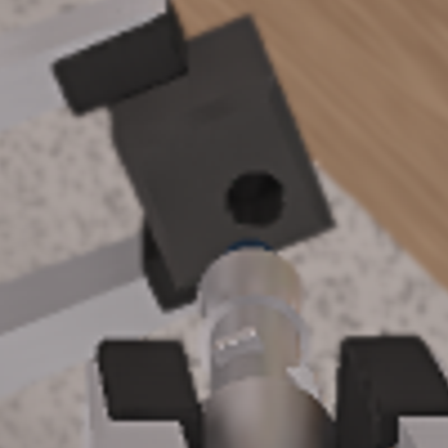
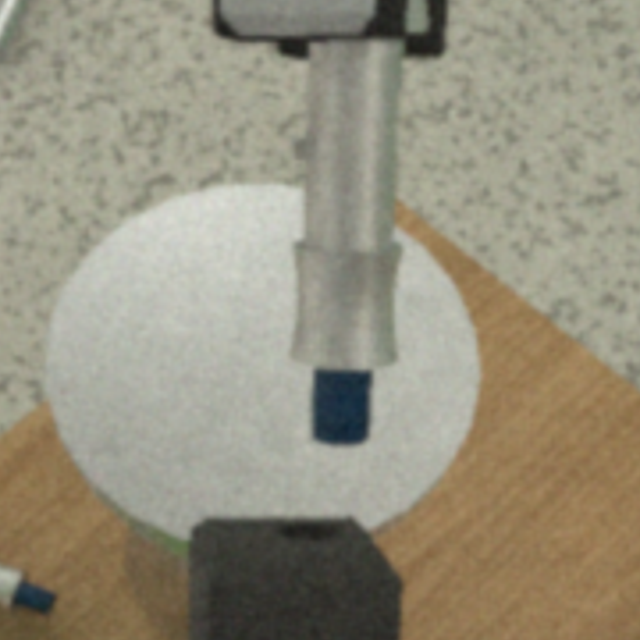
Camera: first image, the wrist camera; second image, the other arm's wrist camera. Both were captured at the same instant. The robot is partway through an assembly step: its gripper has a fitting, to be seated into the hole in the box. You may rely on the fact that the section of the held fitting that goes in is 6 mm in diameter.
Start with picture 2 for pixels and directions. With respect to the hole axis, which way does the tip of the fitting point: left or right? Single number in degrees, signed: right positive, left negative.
0
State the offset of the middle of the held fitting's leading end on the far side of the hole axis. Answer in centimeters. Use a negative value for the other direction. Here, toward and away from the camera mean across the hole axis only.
-0.23
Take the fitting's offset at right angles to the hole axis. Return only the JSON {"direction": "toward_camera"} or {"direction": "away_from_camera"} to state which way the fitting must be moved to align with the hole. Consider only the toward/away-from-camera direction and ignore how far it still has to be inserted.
{"direction": "away_from_camera"}
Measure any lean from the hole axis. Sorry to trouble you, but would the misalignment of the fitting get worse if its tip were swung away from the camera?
Yes
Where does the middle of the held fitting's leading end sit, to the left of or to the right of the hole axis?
Right
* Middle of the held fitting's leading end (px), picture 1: x=249, y=264
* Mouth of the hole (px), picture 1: x=256, y=199
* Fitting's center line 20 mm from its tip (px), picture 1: x=254, y=348
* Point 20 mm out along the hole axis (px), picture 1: x=276, y=270
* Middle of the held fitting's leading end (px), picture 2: x=340, y=438
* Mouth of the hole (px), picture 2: x=308, y=530
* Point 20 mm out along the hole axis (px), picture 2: x=315, y=340
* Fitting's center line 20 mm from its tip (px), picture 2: x=348, y=239
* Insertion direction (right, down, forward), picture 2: [-0.01, 0.97, 0.26]
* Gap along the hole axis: 1.05 cm
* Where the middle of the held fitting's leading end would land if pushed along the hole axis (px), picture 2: x=336, y=538
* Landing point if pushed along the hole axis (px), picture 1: x=240, y=228
